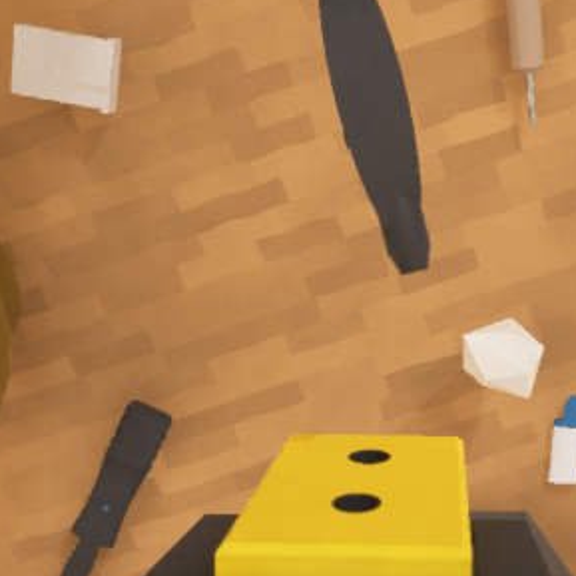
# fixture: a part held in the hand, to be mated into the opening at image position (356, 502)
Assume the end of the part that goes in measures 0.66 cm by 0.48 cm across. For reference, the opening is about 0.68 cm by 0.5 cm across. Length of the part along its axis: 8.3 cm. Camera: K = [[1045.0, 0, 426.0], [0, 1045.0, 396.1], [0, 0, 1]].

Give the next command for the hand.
Tilt the part's tail end 15° right and 4° to the near side, pivoting on its tip. Turn it 3° clockwise, as seen from its tail end. Shift the part 5.8 mm left and 12.5 mm to the near side. Then guide it straight in.

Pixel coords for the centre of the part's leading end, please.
[414, 272]

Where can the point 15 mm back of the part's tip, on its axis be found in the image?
[379, 133]

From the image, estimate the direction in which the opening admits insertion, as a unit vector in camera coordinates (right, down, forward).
[-0.01, 0.98, 0.19]

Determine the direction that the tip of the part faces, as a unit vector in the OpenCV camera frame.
[0.24, 0.96, 0.13]

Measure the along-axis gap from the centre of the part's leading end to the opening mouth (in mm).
22.0

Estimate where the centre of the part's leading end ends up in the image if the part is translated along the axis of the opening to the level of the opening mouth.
[412, 469]
